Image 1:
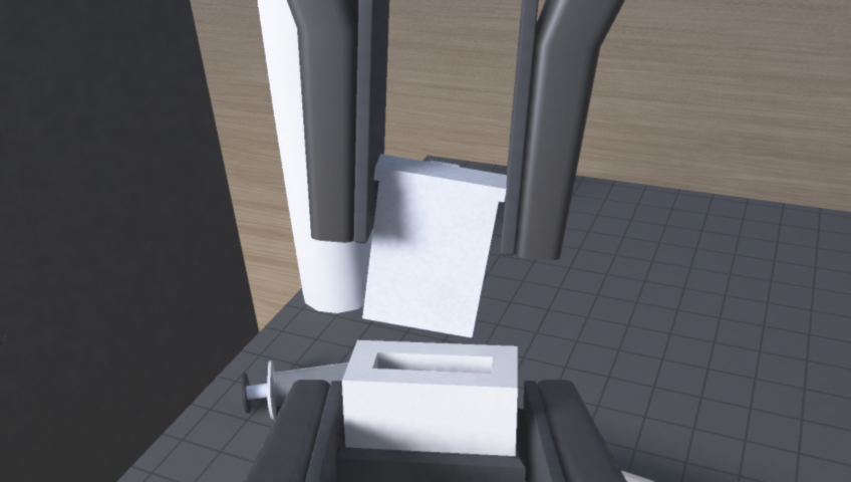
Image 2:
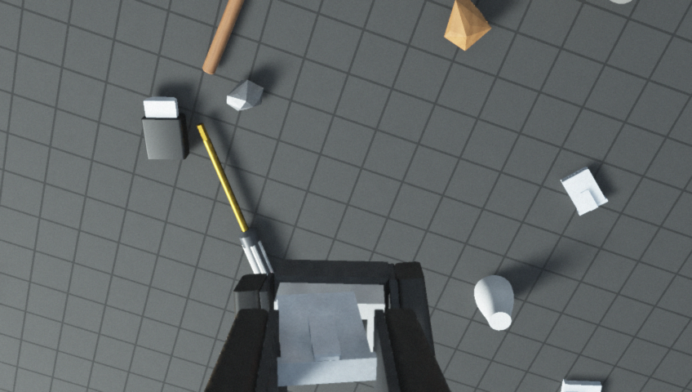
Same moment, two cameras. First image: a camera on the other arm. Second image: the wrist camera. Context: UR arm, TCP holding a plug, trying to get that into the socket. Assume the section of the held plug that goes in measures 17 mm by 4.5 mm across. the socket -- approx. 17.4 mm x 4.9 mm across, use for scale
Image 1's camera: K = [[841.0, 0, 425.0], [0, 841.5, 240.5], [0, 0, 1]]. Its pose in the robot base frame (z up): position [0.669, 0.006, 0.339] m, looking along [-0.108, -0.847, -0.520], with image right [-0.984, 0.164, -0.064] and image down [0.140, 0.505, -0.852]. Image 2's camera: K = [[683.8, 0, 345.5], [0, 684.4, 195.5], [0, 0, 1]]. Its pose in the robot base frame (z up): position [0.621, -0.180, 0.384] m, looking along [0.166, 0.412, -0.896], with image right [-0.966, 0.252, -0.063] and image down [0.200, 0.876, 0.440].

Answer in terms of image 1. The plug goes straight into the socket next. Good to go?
No. Swing the plug's tail end 8° left and 7° farther from the camera, pivoting on its tip. Move the plug 2.1 mm right and 8.0 mm closer to the camera. Then slide it straight in.
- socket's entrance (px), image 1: (432,362)
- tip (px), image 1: (418,321)
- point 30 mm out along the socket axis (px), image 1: (431,167)
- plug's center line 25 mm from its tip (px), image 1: (441,175)
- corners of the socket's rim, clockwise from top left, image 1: (377,352), (492,357), (491,373), (372,368)
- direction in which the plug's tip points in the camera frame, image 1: [-0.14, 0.87, 0.47]
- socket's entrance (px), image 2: (329,328)
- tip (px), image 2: (315,301)
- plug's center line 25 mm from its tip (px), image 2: (327,370)
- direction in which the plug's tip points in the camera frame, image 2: [-0.13, -0.37, 0.92]
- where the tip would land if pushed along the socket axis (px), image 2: (316,296)
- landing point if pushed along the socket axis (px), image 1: (418,337)
